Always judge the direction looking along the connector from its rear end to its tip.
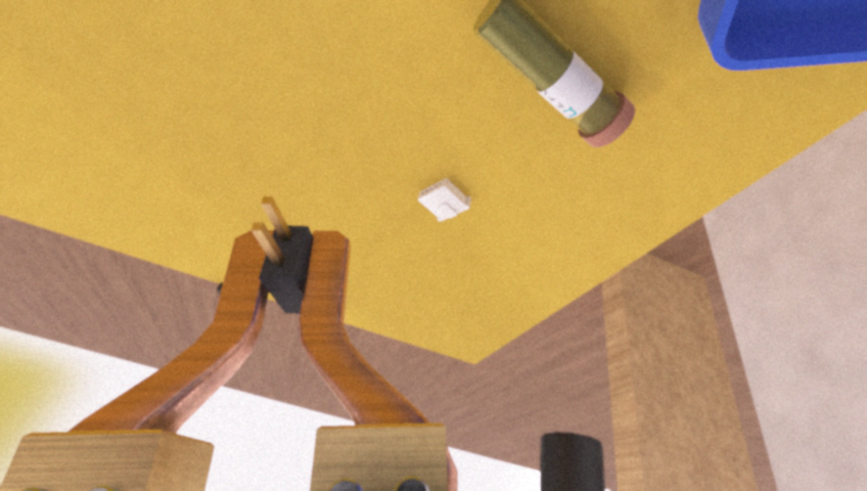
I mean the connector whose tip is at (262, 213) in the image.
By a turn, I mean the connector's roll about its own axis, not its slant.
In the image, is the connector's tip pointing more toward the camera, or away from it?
Toward
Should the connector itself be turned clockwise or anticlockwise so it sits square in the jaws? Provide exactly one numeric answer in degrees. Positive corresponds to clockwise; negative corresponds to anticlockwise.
+4.6
